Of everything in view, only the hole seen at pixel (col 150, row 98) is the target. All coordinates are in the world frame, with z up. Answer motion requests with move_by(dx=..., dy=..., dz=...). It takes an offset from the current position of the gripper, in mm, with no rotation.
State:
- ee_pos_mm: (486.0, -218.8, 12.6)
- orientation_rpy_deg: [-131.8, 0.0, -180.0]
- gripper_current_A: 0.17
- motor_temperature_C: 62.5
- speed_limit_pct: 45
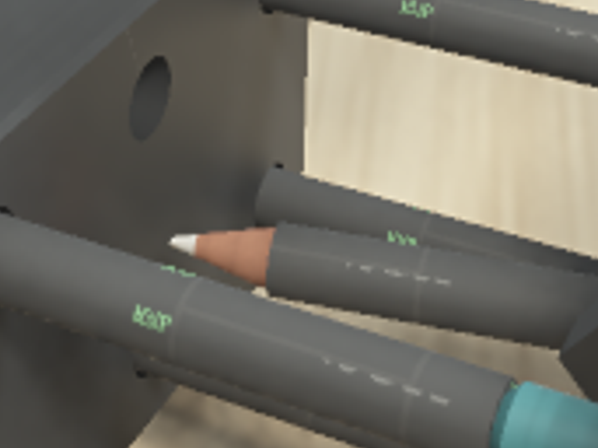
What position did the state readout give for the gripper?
(486.0, -218.8, 12.6)
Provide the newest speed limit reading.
45%
